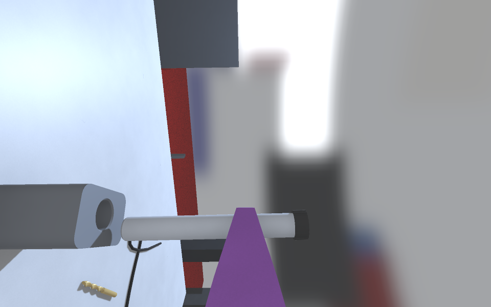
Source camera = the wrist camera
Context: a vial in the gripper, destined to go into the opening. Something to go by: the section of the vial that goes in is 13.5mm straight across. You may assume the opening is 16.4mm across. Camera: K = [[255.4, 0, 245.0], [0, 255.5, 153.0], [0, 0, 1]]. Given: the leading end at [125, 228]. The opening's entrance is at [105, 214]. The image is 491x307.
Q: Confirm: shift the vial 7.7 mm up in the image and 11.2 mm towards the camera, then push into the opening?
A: Yes. It's already straight, so go ahead.
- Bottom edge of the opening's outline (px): [103, 230]
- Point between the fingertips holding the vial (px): [245, 221]
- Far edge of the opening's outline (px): [112, 215]
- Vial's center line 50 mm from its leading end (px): [211, 226]
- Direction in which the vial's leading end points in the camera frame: [-1.00, 0.03, 0.01]
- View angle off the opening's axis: 61°
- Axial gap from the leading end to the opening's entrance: 6.9 mm
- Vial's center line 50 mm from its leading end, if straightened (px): [211, 227]
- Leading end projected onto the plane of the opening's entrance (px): [113, 228]
